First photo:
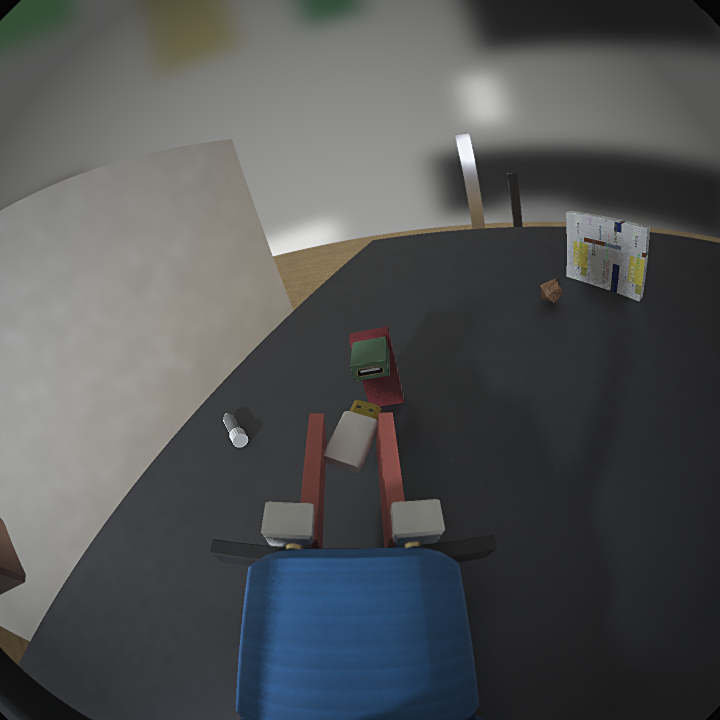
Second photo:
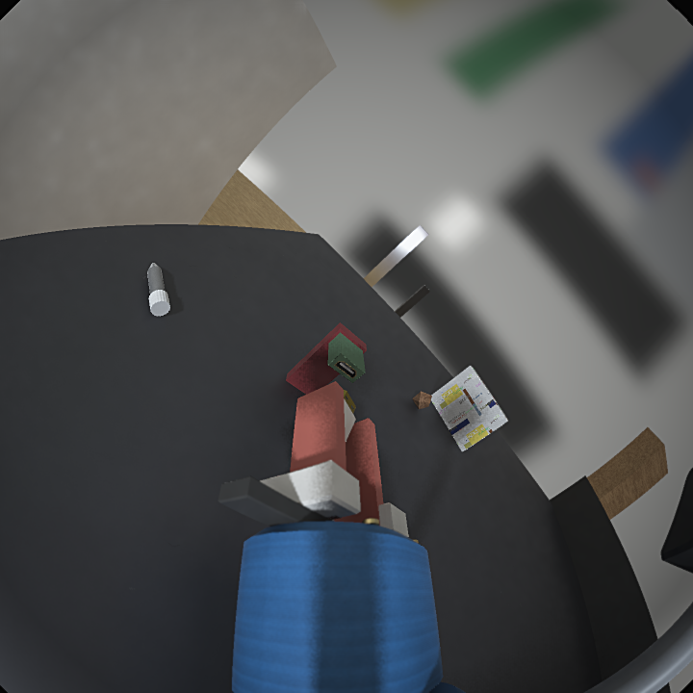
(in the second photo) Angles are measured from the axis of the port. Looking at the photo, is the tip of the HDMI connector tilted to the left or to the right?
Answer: To the right.
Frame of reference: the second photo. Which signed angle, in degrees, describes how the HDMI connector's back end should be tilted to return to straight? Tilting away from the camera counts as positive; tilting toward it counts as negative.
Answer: +10.5°
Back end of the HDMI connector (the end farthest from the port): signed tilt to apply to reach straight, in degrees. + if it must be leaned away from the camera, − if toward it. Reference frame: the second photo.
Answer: 10.5°
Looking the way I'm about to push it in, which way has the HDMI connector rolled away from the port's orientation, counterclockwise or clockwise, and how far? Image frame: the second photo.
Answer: Clockwise, 15.0°.
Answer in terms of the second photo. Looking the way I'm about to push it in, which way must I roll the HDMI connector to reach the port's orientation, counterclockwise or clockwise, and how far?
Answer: Counterclockwise, 15.0°.
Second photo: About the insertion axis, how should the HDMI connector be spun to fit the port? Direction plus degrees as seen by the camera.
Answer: CCW 15.0°
